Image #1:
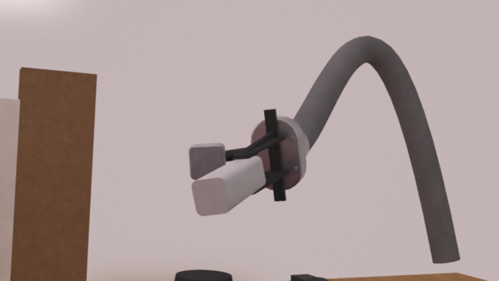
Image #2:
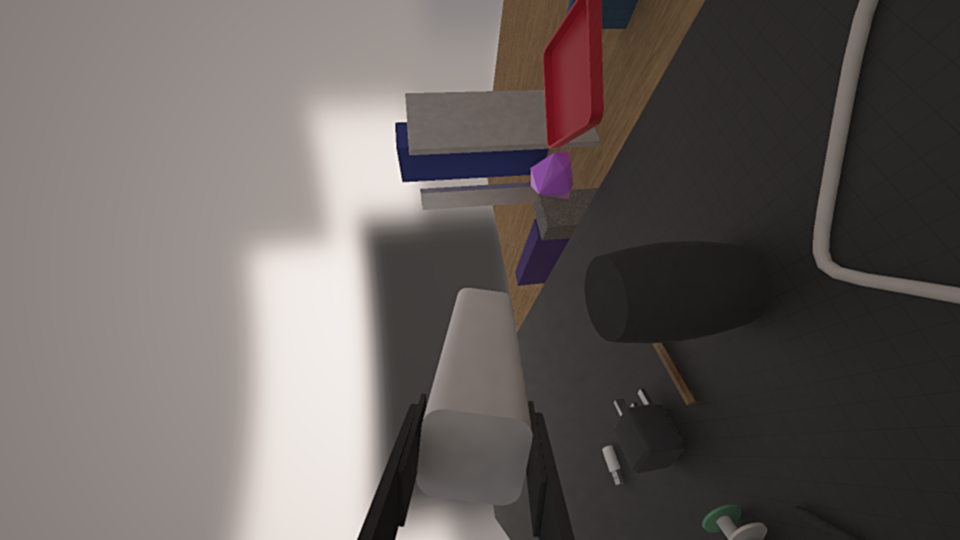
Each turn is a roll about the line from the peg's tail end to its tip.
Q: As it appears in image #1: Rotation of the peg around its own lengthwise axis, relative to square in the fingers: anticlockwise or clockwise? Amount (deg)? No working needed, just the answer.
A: 4 degrees anticlockwise
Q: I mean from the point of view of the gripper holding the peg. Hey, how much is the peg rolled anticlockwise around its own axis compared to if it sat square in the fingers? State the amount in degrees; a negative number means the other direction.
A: -4
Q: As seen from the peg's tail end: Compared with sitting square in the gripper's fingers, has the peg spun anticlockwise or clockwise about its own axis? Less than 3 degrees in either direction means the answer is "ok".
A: Clockwise
